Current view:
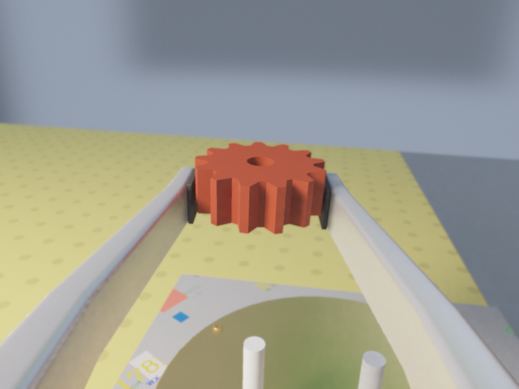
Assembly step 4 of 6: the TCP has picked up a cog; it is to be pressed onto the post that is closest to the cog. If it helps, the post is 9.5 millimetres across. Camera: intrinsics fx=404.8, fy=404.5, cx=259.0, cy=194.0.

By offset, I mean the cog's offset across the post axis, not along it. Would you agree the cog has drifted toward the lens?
No
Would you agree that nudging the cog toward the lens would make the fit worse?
No
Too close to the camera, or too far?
Too far.
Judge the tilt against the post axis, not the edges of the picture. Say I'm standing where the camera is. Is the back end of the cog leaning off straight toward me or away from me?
Toward
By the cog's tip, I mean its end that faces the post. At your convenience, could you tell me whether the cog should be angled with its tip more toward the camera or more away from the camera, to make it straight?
Toward
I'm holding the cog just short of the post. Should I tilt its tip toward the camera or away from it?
Toward the camera.
